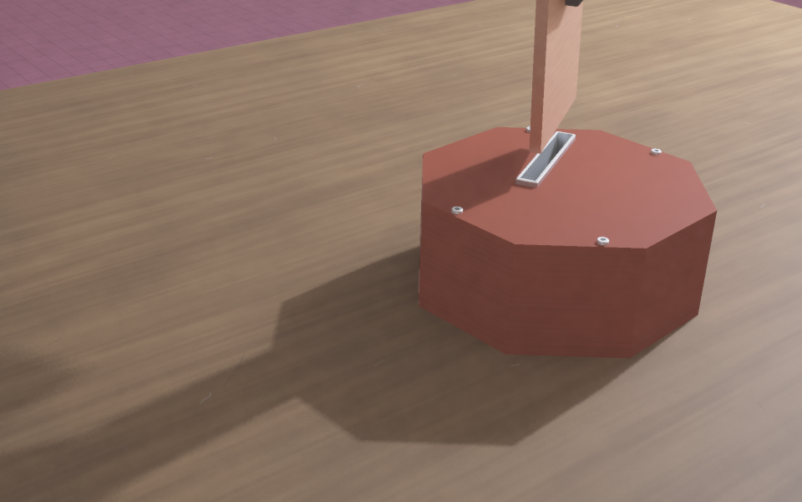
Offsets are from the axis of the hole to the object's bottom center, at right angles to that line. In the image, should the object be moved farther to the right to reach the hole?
No
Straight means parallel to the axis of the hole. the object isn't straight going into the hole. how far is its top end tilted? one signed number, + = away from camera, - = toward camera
-7°
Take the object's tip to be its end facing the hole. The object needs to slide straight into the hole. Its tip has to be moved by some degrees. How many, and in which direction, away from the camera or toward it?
7 degrees, toward the camera.
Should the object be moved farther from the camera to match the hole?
No
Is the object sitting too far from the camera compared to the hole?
Yes
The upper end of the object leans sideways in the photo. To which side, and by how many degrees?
Left, 2°
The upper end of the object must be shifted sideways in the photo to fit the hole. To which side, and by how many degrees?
Right, 2°
